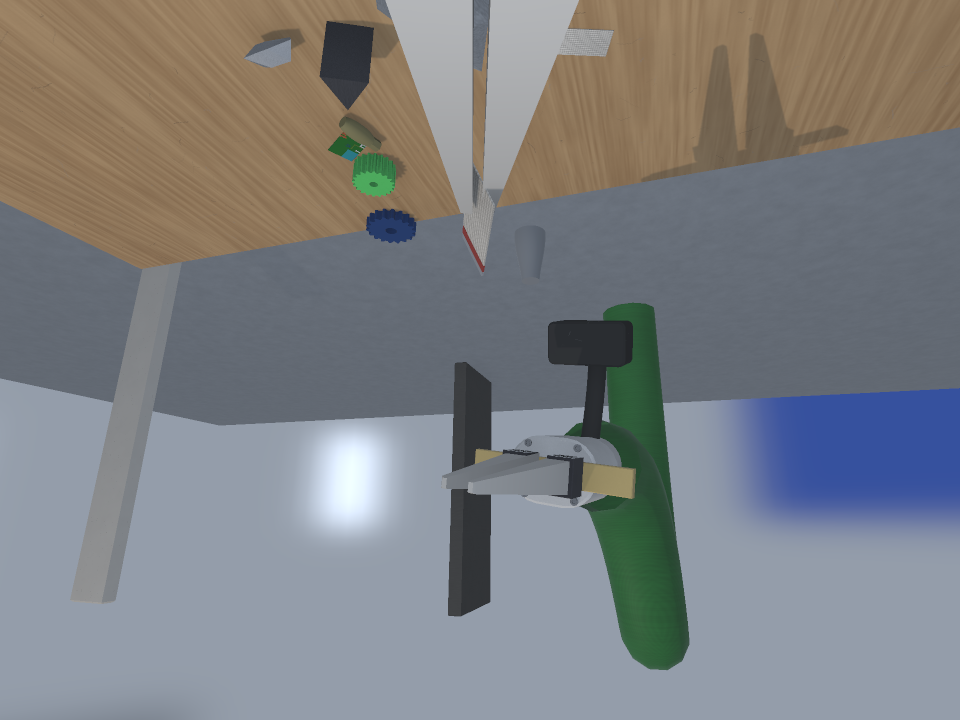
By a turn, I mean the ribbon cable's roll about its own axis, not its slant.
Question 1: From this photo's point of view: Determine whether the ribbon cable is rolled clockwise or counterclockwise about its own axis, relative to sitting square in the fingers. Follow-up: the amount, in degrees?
26° counterclockwise
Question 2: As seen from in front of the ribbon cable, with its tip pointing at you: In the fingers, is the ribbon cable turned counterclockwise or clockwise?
clockwise
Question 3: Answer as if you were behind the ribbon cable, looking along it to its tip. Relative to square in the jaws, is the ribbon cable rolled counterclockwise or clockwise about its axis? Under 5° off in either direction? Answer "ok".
counterclockwise
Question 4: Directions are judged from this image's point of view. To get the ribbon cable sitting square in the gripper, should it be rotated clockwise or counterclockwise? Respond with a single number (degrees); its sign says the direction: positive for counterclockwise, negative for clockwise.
-26
